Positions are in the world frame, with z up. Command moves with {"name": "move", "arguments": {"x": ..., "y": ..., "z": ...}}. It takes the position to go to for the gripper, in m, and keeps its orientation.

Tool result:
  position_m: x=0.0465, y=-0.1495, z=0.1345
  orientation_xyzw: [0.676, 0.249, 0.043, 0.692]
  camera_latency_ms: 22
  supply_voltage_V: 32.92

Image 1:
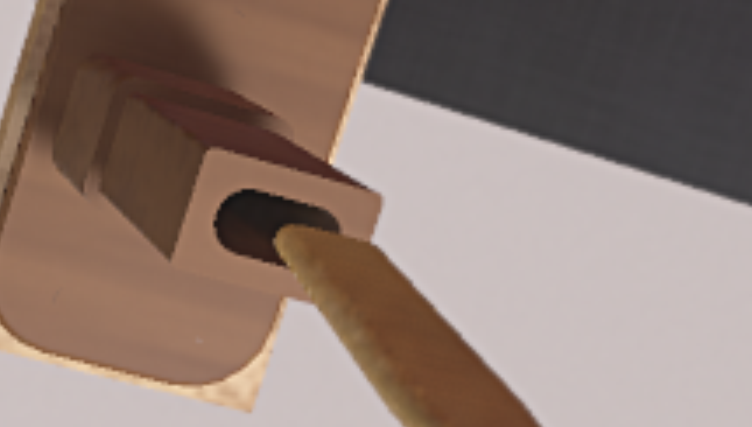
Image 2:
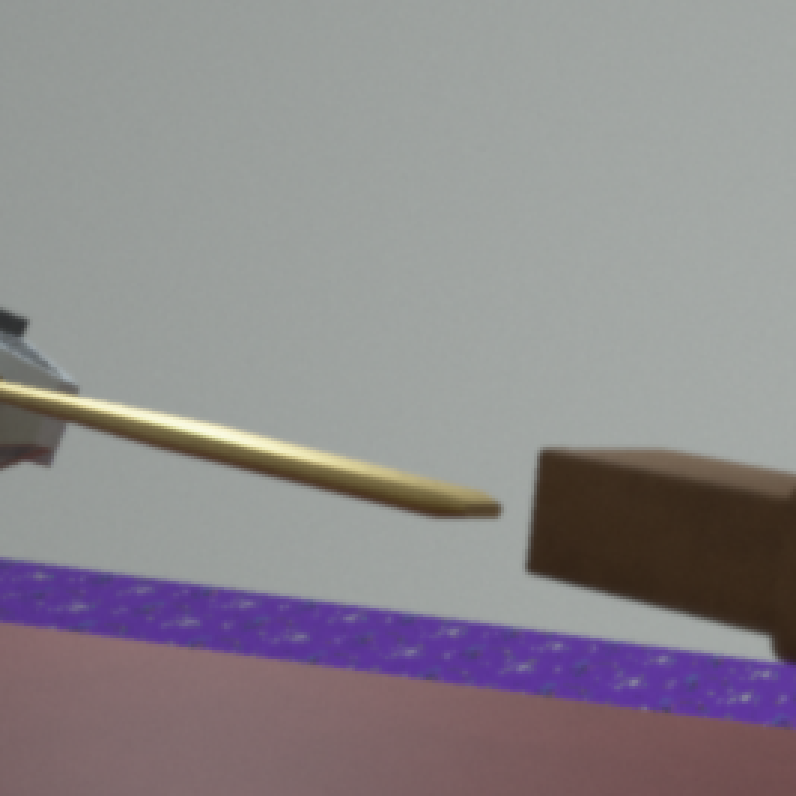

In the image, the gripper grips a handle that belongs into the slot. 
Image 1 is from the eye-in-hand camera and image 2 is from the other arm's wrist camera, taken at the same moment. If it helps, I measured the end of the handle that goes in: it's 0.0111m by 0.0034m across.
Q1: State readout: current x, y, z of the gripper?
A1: x=0.0465, y=-0.1495, z=0.1345
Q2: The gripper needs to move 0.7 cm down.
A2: {"name": "move", "arguments": {"x": 0.0465, "y": -0.1495, "z": 0.1275}}
